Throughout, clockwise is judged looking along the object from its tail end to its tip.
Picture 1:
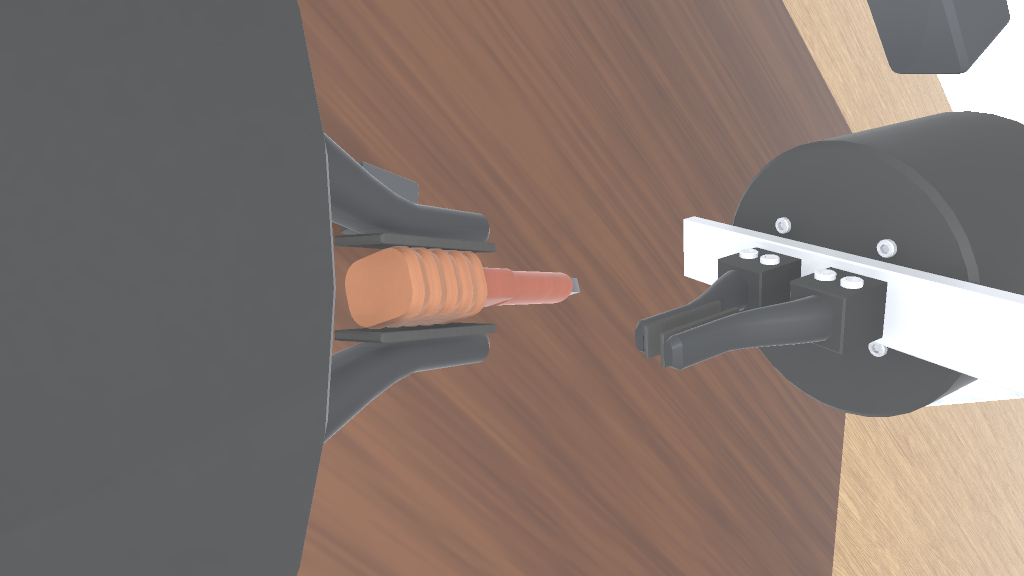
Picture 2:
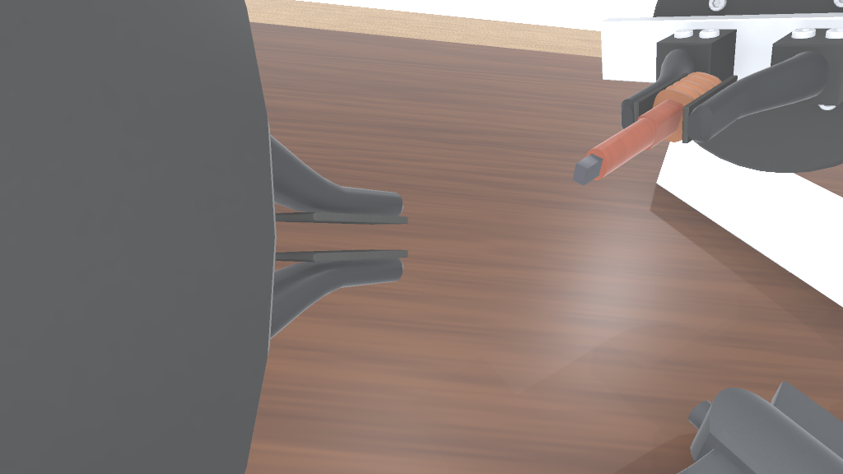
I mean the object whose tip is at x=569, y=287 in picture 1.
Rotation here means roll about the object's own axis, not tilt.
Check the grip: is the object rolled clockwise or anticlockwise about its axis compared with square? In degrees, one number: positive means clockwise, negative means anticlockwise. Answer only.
-16

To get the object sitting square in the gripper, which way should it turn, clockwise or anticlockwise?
Clockwise
